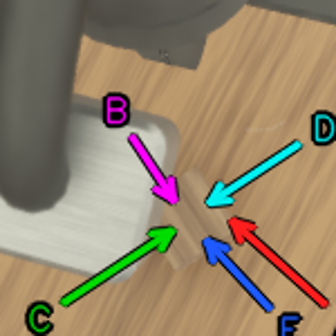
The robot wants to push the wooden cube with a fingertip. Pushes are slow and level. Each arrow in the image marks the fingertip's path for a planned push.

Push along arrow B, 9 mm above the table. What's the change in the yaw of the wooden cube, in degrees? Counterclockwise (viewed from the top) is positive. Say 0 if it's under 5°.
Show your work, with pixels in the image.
The push goes from (132, 137) to (173, 199).
In the image, it goes mostly down.
The center of mass is at (187, 219).
The push's line passes through the center of mass.
Pushing down, through the center of mass, slides it with almost no turn.
Answer: 0
